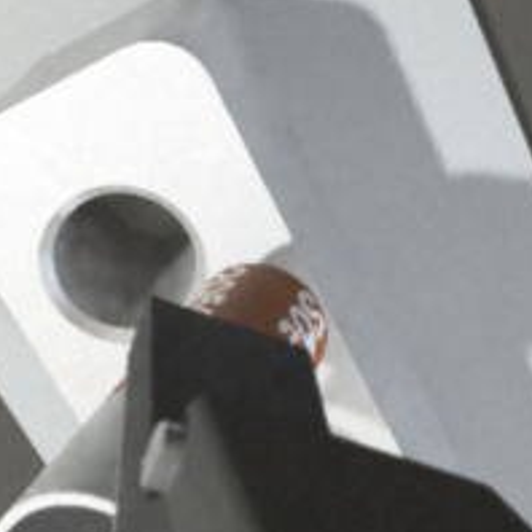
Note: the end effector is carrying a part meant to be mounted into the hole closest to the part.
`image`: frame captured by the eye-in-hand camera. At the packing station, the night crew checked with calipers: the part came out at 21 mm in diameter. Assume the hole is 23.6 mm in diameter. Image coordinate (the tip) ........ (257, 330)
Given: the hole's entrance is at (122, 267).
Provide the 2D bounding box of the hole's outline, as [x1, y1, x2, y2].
[50, 196, 194, 333]
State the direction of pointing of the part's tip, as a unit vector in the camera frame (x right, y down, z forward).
[0.29, -0.41, 0.86]
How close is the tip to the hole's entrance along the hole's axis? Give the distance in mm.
15 mm
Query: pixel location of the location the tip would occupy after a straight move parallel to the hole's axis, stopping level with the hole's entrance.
(263, 288)
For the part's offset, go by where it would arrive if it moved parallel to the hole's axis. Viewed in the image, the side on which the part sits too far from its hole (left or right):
Right
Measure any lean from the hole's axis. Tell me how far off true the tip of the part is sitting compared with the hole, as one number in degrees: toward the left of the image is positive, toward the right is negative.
-10°
